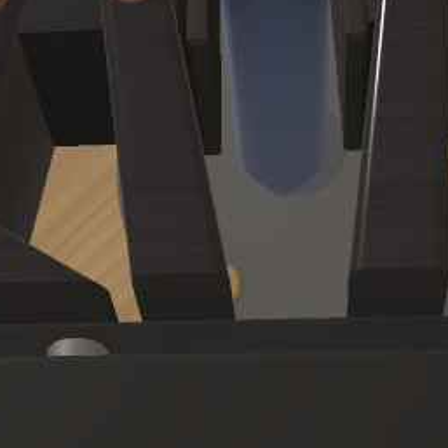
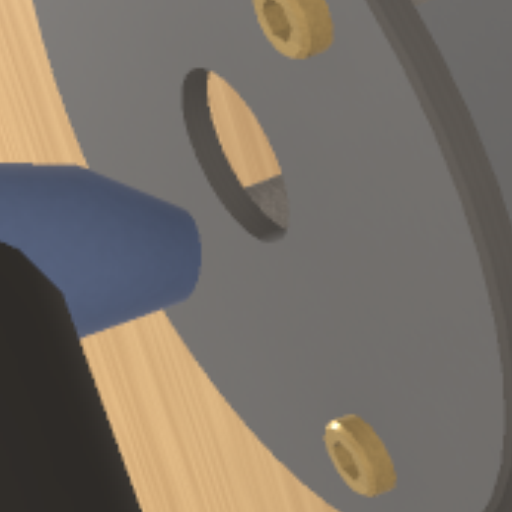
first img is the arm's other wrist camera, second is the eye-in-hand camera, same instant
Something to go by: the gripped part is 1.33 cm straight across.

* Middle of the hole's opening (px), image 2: (233, 155)
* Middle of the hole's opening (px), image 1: (303, 149)
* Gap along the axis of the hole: 8 mm
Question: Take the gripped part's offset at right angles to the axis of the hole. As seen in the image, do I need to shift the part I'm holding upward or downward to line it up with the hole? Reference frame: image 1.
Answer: upward
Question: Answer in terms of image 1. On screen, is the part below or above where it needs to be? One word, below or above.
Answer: below
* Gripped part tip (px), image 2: (176, 255)
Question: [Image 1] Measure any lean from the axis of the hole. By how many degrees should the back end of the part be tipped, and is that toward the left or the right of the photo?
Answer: 20°, toward the left.
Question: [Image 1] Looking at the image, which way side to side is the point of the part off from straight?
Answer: Left
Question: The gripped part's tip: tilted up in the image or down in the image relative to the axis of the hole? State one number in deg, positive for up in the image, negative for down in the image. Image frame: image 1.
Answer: -13
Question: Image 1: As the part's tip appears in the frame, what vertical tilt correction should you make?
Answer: Tip tilted up
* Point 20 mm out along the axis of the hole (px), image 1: (254, 111)
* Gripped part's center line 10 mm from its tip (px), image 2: (43, 251)
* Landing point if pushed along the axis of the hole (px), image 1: (302, 187)
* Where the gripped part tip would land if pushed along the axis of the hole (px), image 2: (278, 216)
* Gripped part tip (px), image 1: (283, 174)
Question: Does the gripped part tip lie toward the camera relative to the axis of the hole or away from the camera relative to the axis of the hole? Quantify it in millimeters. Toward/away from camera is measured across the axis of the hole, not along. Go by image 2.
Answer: 3 mm toward
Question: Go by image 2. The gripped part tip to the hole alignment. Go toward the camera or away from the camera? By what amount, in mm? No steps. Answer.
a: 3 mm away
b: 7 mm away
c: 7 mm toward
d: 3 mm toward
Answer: a
